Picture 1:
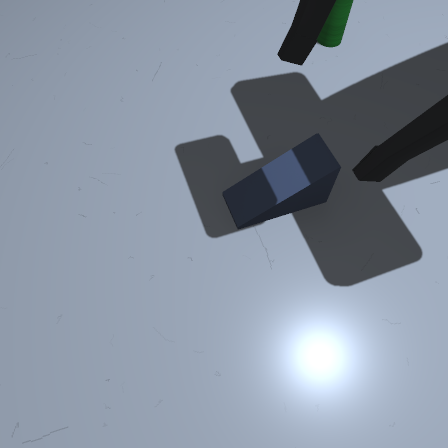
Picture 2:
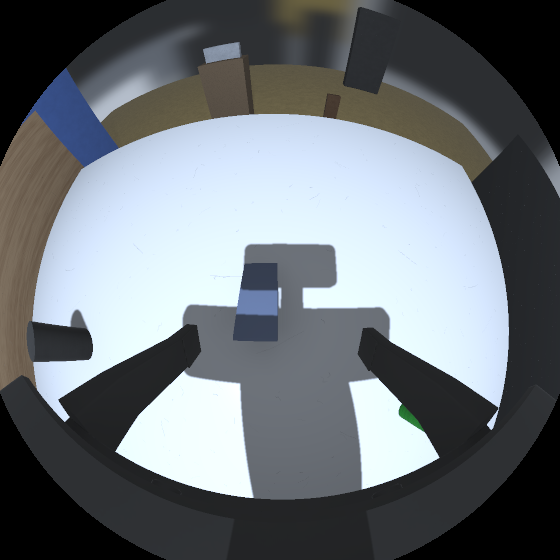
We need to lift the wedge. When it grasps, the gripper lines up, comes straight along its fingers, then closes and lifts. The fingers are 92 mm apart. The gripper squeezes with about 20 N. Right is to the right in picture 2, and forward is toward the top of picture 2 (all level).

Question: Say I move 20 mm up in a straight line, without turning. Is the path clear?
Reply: Yes.
